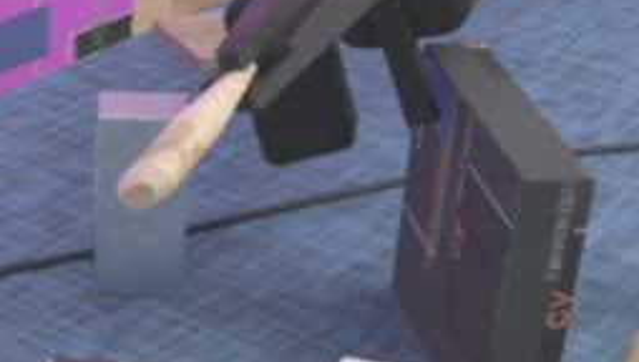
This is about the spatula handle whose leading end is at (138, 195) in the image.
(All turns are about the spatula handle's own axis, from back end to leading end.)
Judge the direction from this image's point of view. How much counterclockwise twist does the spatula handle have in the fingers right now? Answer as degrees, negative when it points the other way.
+15
